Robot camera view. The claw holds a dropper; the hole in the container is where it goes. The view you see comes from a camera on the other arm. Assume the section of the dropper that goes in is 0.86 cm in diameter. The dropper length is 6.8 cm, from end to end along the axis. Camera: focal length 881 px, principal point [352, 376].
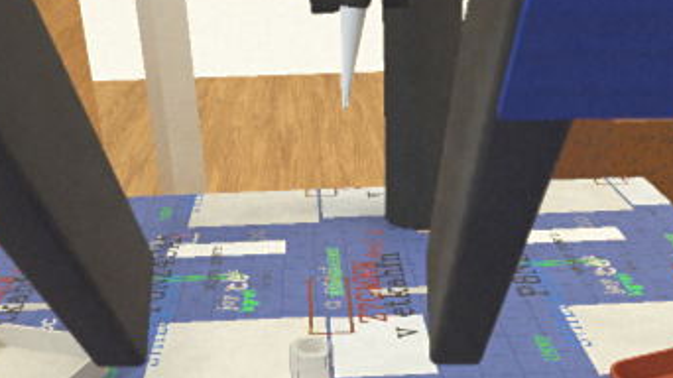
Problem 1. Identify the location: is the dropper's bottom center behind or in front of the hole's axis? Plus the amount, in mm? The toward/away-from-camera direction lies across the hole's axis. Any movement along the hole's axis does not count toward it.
Behind, 4.6 mm

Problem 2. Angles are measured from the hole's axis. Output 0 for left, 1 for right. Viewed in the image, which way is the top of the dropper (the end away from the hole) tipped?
1

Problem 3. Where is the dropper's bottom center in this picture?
[344, 106]

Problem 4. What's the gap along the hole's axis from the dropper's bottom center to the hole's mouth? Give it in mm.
87.5 mm

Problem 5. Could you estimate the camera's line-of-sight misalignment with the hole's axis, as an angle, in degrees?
61.5°

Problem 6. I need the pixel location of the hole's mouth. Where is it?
[311, 345]

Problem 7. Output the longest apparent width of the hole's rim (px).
29 px

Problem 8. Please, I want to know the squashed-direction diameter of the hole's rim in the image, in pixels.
14 px

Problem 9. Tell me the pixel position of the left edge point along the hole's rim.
[296, 346]

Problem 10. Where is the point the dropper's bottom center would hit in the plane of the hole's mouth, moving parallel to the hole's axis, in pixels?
[350, 338]

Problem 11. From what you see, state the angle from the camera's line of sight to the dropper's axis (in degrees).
80.8°

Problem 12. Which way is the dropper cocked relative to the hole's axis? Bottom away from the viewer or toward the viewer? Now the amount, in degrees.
Toward, 4.1°

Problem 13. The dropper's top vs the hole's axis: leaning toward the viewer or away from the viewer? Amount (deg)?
Away, 4.1°

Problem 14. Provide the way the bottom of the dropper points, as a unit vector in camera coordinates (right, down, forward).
[-0.10, 0.89, 0.44]

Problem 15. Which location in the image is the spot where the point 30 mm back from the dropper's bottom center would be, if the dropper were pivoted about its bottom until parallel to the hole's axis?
[342, 10]
